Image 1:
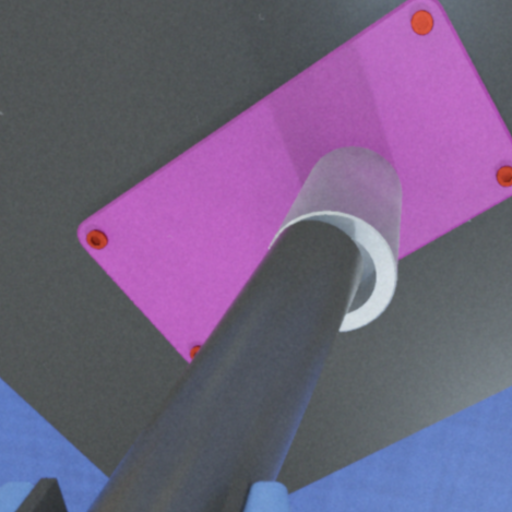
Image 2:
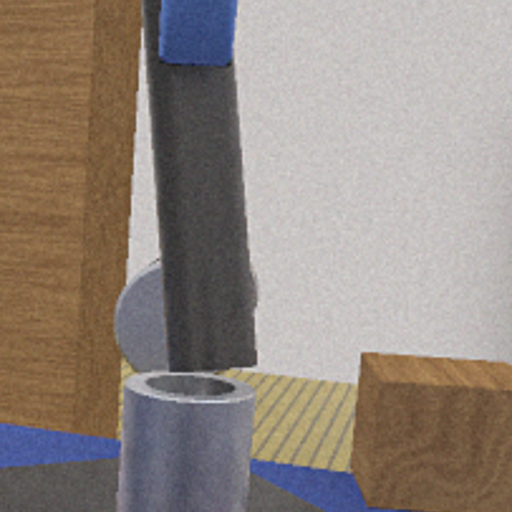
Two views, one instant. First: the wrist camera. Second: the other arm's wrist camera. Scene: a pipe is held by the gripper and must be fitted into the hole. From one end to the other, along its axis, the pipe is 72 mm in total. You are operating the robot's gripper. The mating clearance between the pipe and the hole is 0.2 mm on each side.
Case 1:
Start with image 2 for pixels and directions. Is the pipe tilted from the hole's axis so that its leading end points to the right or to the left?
right

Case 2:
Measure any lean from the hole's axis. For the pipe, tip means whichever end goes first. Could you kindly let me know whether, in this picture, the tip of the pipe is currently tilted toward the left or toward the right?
The tip is tilted toward the right.

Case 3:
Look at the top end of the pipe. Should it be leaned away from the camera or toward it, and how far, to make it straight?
Toward the camera, 9 degrees

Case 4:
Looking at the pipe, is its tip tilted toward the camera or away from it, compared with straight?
toward

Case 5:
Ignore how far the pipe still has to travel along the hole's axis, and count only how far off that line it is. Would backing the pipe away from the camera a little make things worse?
Yes

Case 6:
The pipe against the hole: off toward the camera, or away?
away
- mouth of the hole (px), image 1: (330, 275)
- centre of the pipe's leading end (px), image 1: (318, 261)
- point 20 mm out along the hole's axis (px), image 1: (315, 327)
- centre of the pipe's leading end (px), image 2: (213, 368)
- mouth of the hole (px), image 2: (190, 384)
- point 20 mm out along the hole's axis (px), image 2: (197, 276)
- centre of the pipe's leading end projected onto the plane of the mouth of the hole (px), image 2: (211, 384)
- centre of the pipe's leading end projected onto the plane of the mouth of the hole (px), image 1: (320, 255)
